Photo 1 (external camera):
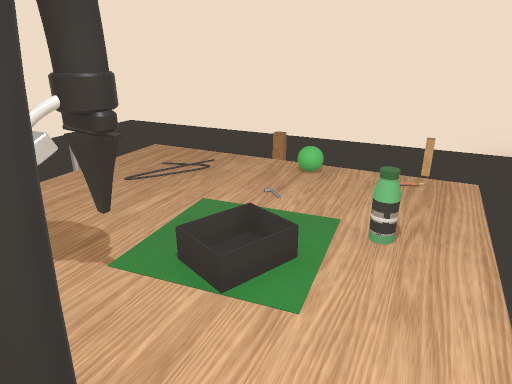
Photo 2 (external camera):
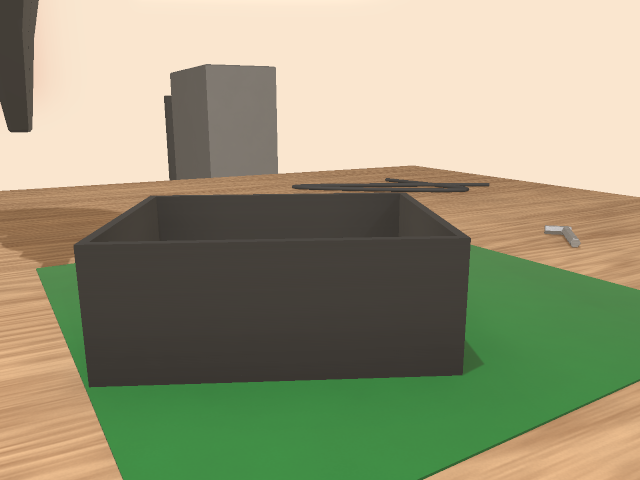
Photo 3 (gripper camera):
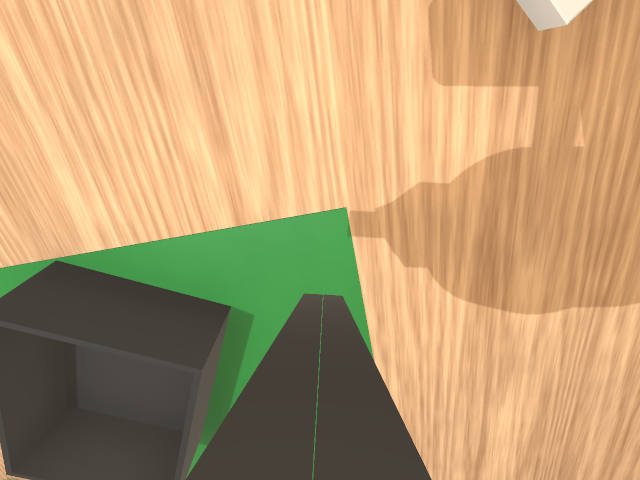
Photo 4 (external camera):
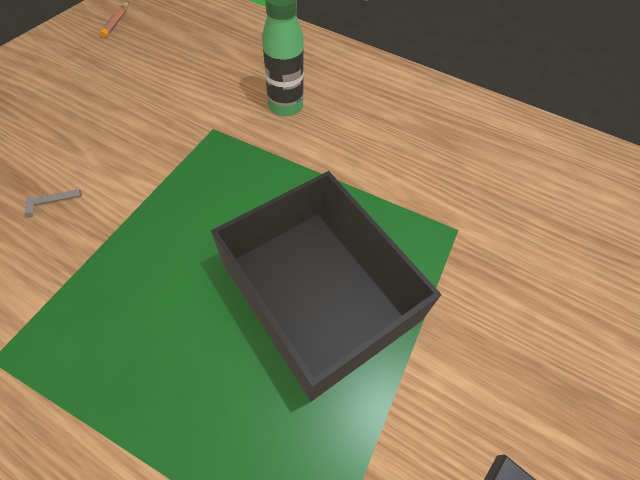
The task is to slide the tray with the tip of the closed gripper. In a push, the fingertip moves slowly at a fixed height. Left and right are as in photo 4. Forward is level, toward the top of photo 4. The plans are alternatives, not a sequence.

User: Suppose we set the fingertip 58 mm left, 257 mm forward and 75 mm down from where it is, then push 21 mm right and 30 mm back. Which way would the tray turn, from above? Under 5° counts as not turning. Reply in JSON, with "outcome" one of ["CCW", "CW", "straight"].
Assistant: {"outcome": "straight"}

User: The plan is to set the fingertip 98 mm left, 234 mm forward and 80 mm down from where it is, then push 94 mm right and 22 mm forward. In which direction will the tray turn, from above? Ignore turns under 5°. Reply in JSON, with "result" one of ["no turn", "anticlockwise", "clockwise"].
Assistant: {"result": "clockwise"}

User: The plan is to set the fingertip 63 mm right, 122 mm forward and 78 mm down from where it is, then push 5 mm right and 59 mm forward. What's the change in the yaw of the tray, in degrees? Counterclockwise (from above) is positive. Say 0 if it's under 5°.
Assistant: 24

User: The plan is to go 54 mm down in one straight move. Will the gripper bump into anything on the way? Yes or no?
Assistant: No

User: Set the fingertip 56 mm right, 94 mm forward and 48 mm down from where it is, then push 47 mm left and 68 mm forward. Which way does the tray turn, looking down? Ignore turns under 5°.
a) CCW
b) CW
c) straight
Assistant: c

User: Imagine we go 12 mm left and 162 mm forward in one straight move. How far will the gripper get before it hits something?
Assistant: All the way

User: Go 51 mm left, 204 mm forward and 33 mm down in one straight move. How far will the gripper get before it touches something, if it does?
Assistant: All the way
